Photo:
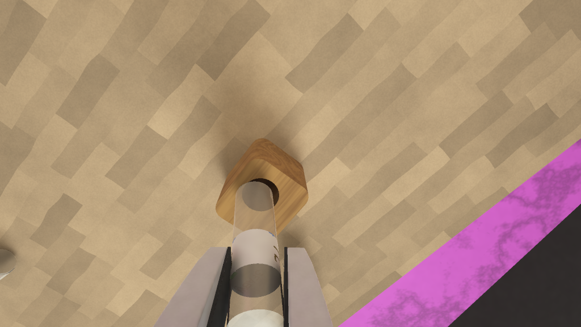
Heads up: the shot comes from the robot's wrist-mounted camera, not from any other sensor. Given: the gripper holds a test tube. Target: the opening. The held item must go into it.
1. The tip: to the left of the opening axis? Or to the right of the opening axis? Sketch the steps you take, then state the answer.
Tip at (254, 195), opening at (260, 195)
Gap along the axis ≈ 2.4 mm
Pushed straight in, it lands at (254, 192)
Its miss has a component of 6.3 px left
Scale that way ≈ 2.25 px/mm
Offset = 6.3 / 2.25 = 2.8 mm
Answer: Left

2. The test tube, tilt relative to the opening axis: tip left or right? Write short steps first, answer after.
Tip at (254, 195)
50 mm back along its center line: (256, 298)
If it were straight, that would be at (240, 277)
The difference has a component of 18.2 px right
At about 3.47 px/mm, that's 18.2 / 3.47 = 5.2 mm
Its back end leans asin(5.2 / 50) = 6° that way, so its tip points left
Answer: Left

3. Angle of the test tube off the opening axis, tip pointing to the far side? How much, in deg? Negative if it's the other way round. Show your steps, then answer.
If it were straight, the test tube would be seen about 28° from end-on
It's seen about 37° from end-on
Its back end leans 37 - 28 = 9° to the far side, so its tip points to the near side
Answer: -9
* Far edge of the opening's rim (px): (258, 211)
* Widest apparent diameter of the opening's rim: 37 px
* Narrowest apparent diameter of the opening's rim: 33 px
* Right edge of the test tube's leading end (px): (270, 196)
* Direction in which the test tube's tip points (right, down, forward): [-0.11, -0.51, 0.85]
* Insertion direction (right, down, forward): [-0.04, -0.36, 0.93]
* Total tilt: 11°
